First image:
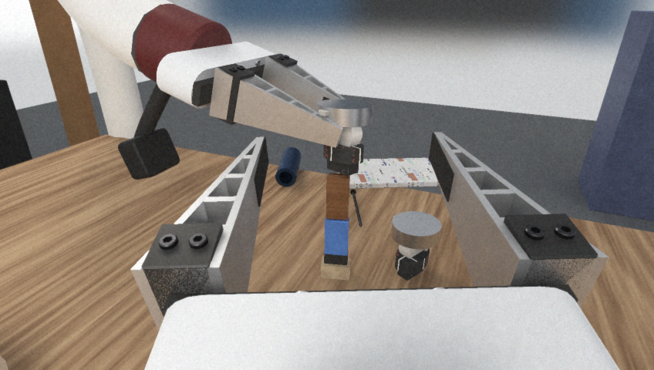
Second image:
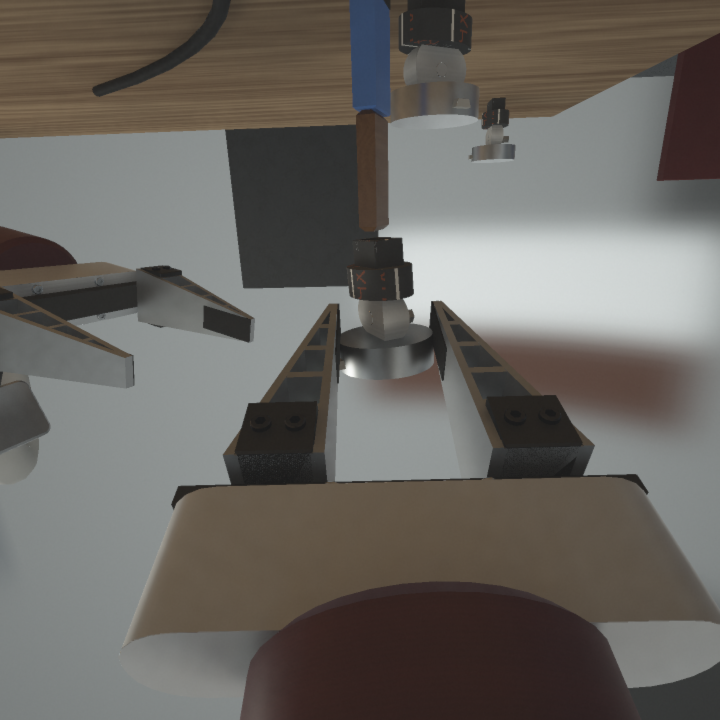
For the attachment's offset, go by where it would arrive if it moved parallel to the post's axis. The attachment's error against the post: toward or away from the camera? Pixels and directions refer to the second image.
Away

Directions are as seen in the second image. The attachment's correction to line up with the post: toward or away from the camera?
Toward

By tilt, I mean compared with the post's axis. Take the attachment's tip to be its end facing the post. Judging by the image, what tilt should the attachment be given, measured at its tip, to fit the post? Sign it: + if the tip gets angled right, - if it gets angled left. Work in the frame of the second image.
4°

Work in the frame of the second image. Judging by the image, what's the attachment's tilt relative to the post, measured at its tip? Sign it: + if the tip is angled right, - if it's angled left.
-4°

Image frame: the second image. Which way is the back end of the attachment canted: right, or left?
It's canted right.
